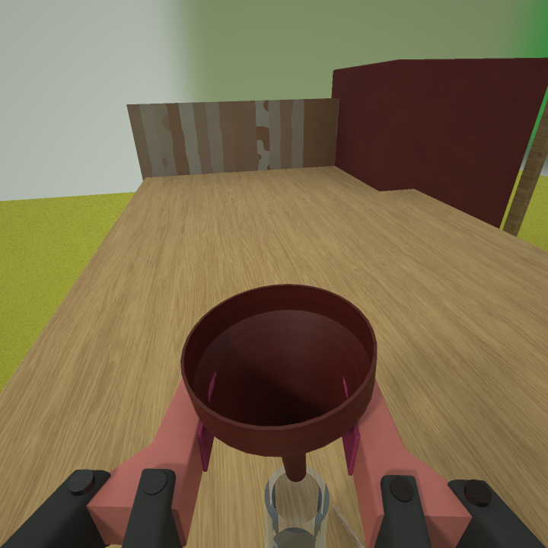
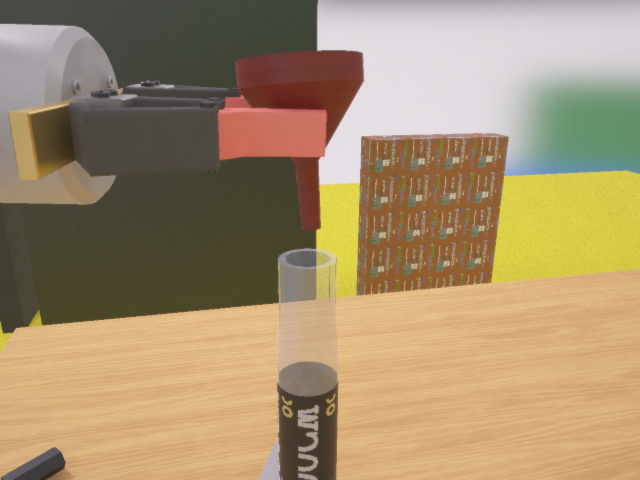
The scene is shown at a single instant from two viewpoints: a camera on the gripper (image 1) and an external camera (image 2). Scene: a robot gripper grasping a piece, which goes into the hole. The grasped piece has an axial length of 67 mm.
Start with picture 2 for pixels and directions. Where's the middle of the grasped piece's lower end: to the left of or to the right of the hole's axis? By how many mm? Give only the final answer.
1.8 mm right
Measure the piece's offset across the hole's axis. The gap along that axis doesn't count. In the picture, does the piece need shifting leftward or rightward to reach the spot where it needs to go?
It needs shifting leftward.
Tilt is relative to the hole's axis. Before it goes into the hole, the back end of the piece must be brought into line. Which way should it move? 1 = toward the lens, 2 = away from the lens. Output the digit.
1
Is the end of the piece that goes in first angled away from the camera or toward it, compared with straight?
toward
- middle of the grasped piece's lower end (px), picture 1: [295, 470]
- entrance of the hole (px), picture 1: [296, 495]
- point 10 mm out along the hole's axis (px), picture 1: [297, 480]
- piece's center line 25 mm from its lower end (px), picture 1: [290, 432]
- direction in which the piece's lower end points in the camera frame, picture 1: [0.11, 0.82, 0.56]
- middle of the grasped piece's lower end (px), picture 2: [311, 228]
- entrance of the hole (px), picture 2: [307, 258]
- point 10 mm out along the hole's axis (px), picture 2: [307, 236]
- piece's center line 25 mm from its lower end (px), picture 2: [307, 168]
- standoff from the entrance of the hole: 13.1 mm
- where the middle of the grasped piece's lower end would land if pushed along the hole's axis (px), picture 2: [311, 258]
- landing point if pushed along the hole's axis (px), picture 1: [295, 490]
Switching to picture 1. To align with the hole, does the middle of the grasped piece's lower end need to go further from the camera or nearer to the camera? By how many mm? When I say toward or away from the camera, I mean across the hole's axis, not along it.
1.7 mm nearer
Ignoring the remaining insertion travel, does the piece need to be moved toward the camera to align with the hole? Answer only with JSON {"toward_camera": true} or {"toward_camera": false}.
{"toward_camera": true}
